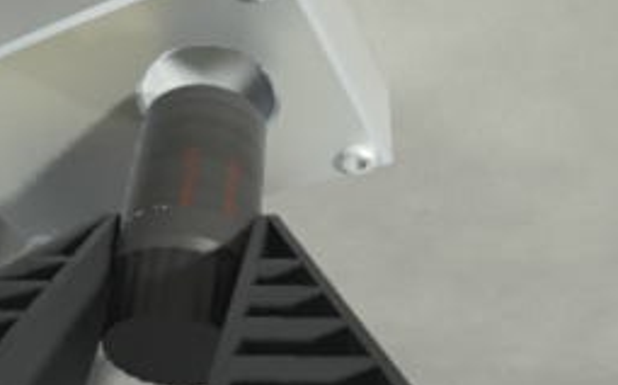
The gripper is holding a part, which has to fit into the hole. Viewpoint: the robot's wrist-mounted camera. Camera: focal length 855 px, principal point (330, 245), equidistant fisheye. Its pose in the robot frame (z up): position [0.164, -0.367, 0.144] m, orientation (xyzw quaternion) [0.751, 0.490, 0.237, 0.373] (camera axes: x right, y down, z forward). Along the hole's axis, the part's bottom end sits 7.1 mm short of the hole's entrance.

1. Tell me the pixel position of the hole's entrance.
(207, 101)
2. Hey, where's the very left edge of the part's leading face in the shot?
(155, 115)
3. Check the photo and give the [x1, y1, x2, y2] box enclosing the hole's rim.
[142, 49, 274, 147]
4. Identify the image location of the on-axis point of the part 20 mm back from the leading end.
(193, 204)
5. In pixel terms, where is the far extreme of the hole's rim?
(200, 146)
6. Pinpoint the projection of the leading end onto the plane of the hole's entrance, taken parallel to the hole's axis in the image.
(210, 97)
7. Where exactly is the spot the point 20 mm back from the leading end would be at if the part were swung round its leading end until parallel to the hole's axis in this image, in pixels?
(193, 205)
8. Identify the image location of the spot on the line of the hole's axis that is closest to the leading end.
(203, 126)
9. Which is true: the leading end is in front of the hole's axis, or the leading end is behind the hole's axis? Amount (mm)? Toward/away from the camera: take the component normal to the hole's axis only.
In front, 1.0 mm
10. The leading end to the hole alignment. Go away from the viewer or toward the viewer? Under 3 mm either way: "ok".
ok
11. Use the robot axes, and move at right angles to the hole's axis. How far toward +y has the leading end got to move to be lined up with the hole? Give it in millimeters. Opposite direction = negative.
-0.9
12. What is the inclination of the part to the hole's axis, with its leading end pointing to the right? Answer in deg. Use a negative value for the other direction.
0
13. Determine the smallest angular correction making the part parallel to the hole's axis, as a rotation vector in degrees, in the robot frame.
[0, 0, 0]
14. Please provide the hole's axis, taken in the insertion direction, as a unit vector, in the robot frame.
[0.00, 0.00, -1.00]
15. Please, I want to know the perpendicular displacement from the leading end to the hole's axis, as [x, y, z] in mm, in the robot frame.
[0.6, -0.9, 0.0]
